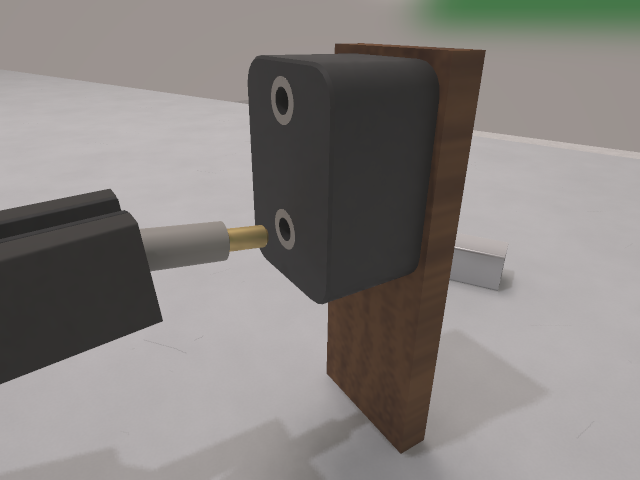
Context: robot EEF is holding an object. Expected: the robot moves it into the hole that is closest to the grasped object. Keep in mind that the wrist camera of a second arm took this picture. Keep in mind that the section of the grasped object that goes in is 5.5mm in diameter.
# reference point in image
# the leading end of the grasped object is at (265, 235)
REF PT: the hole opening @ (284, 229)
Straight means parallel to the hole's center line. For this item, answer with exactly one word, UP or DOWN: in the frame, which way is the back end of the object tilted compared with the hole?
UP
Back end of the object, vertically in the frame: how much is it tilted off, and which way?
6°, up
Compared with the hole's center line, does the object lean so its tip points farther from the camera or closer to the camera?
farther
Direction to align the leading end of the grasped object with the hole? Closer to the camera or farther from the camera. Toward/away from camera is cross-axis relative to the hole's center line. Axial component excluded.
closer
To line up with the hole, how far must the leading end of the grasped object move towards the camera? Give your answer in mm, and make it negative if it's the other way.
1.3
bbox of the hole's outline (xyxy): [279, 217, 290, 241]
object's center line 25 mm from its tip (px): (160, 248)
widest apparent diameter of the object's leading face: 16 px
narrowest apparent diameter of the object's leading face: 7 px
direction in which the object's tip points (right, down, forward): [0.84, -0.11, 0.52]
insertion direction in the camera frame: [0.84, -0.22, 0.49]
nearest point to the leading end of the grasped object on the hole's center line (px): (266, 233)
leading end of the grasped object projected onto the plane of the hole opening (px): (283, 231)
